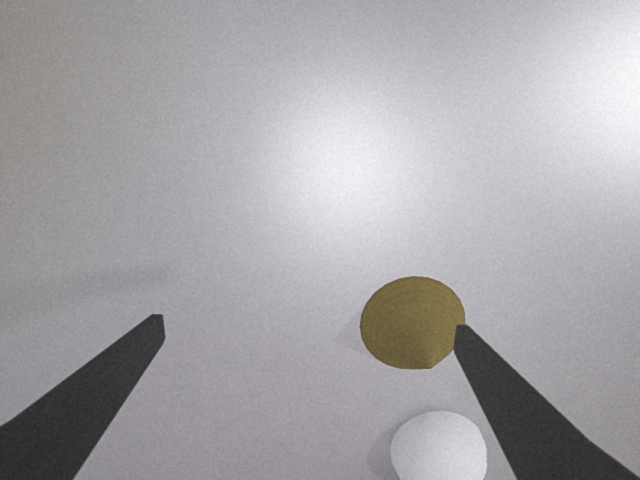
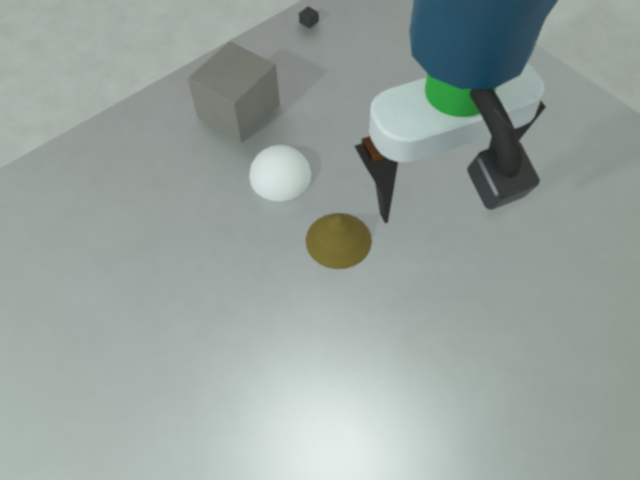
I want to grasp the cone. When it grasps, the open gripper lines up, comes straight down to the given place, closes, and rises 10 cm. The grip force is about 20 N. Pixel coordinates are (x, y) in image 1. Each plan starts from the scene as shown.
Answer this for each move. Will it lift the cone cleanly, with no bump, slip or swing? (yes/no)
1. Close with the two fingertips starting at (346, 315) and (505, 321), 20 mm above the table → no
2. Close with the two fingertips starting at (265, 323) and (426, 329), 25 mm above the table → no
